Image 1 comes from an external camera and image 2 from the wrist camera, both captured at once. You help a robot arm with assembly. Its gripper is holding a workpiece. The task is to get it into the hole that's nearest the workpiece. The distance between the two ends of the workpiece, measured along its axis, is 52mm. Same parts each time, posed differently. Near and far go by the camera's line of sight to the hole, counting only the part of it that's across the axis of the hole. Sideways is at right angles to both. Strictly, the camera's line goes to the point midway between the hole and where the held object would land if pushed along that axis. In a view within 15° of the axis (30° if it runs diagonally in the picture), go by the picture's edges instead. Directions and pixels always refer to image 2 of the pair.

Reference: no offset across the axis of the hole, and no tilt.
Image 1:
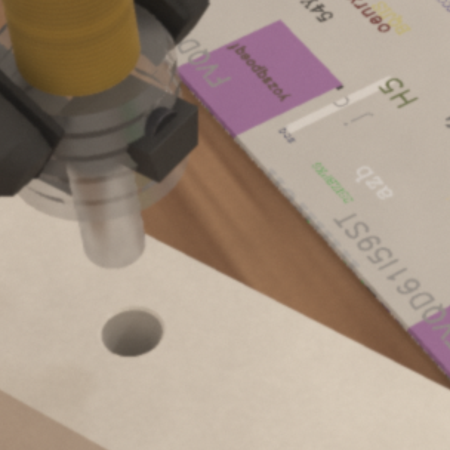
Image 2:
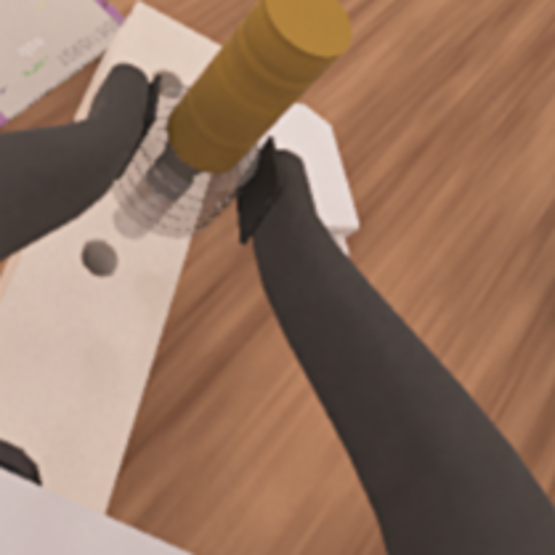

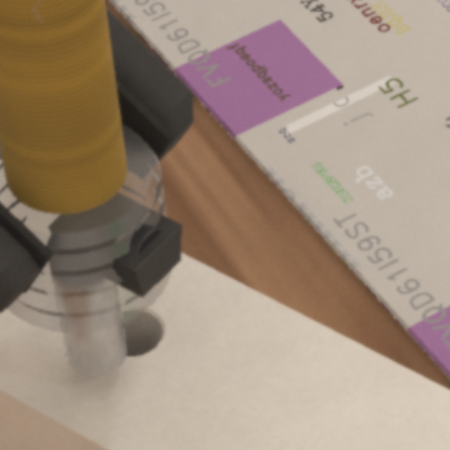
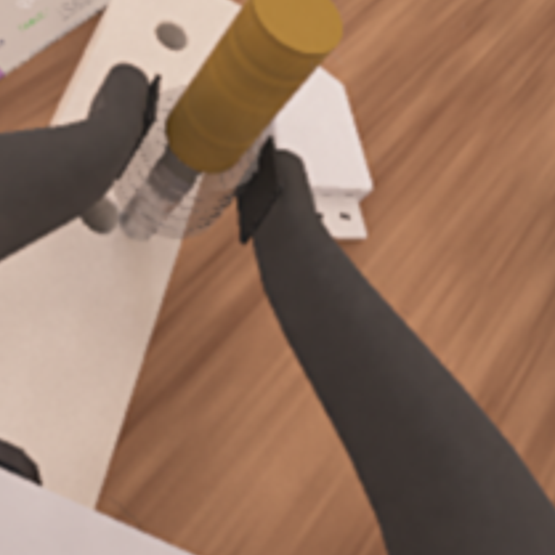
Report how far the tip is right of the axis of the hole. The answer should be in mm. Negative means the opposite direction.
5
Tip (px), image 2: (137, 223)
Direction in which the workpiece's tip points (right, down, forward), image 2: [-0.39, 0.54, 0.74]

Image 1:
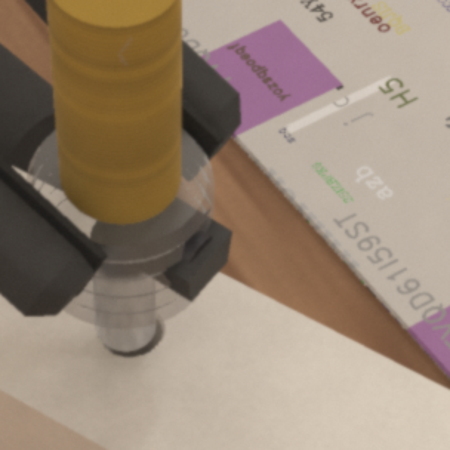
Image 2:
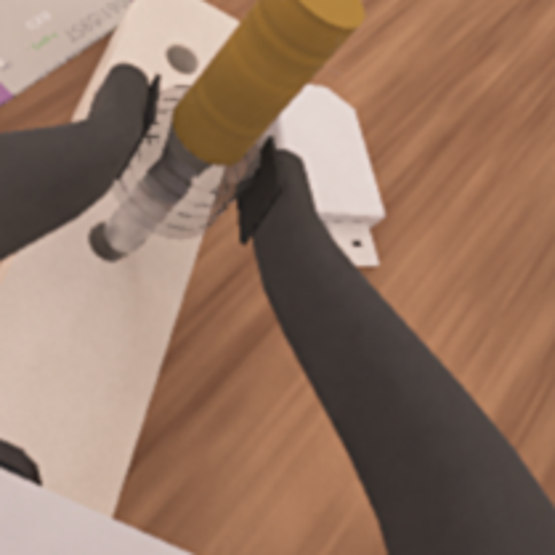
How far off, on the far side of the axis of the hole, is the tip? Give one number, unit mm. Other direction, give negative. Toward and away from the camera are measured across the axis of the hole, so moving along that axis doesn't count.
1
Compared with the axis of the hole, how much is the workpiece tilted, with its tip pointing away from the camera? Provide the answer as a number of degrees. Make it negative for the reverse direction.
-9.3
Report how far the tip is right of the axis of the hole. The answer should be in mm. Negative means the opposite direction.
1
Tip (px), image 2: (122, 235)
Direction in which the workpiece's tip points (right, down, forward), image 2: [-0.50, 0.62, 0.60]

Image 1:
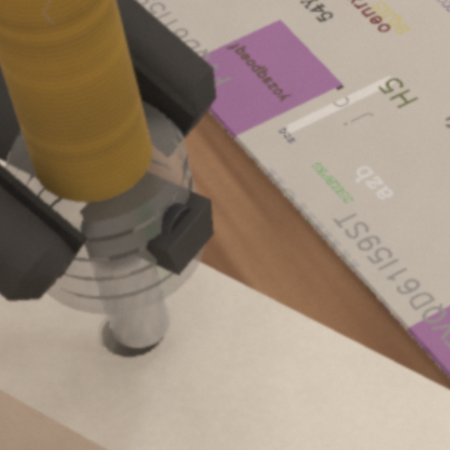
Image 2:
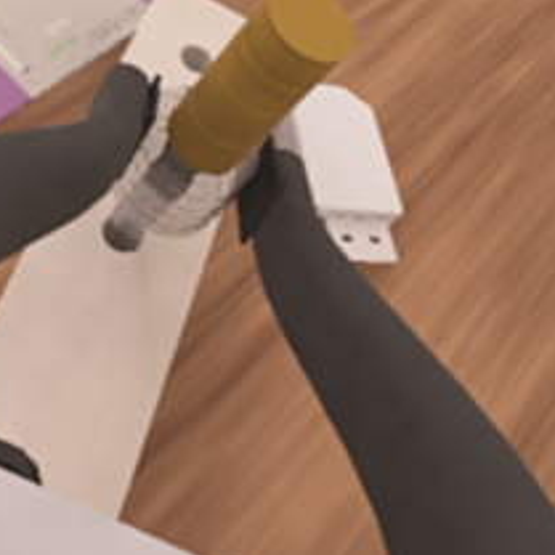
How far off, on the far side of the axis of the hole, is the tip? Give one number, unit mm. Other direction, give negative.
1
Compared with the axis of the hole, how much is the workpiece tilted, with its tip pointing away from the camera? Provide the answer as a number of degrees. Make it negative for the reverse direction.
0.4
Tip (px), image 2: (130, 219)
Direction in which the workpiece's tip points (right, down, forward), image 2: [-0.44, 0.52, 0.73]

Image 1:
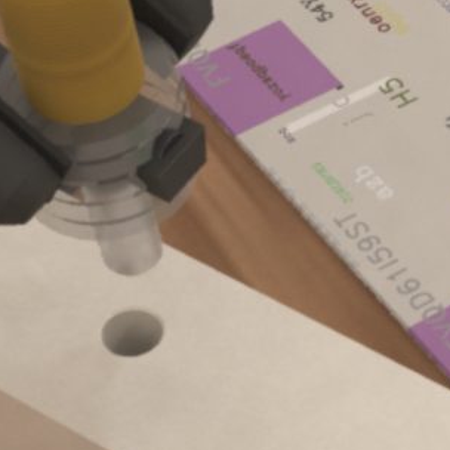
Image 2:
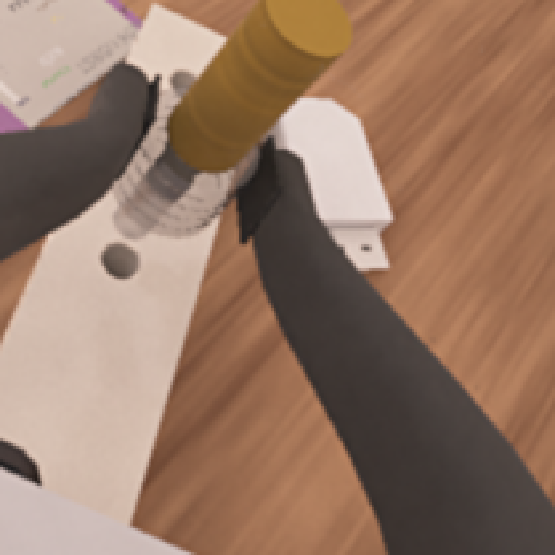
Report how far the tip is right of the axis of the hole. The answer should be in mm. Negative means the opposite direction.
-2
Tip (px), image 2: (131, 222)
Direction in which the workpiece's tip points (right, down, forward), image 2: [-0.43, 0.53, 0.73]
